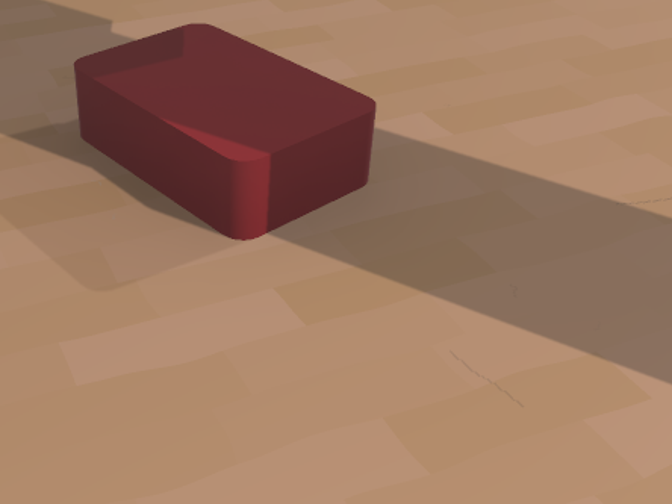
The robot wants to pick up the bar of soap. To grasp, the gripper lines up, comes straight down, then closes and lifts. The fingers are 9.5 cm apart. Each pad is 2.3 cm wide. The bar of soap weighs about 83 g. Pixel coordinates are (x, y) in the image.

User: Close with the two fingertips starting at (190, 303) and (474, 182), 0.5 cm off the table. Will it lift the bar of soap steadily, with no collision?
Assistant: No
